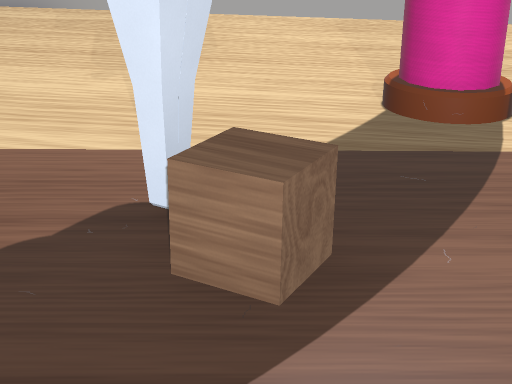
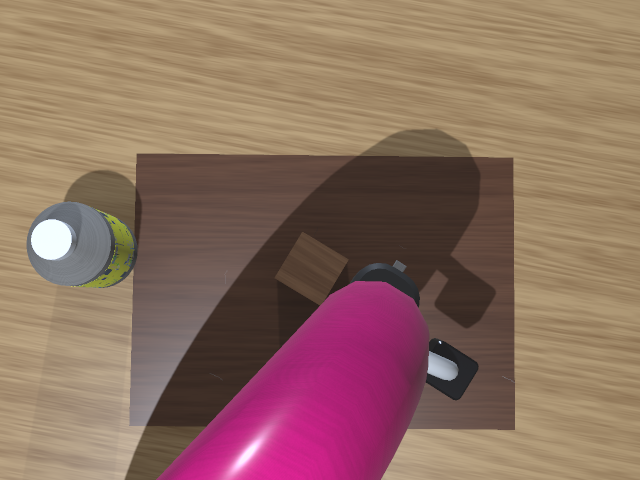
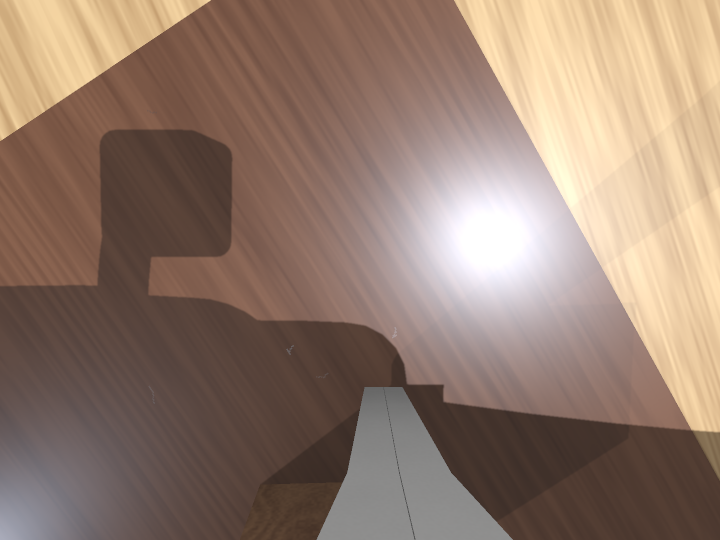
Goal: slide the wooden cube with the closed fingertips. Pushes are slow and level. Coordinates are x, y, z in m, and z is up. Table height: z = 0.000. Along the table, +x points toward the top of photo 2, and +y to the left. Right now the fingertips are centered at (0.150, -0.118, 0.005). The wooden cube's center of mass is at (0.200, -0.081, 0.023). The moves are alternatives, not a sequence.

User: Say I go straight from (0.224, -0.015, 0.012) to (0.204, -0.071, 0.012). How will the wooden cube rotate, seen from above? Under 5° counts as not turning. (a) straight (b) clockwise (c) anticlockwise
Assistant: a

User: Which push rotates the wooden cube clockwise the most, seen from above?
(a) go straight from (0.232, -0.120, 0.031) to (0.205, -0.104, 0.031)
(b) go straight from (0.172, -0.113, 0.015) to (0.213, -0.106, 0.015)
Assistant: (a)

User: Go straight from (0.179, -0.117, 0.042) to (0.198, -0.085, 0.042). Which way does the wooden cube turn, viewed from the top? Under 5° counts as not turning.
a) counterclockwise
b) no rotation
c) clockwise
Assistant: b

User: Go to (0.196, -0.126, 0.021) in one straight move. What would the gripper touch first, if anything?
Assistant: Nothing

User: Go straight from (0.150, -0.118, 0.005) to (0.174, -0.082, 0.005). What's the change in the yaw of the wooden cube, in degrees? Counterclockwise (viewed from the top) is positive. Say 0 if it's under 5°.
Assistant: -16

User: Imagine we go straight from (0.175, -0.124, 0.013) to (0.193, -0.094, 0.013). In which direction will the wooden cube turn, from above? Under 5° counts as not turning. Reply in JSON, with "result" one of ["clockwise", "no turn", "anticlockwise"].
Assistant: {"result": "no turn"}

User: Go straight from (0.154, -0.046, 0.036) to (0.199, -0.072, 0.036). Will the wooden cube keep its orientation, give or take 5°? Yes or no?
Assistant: No
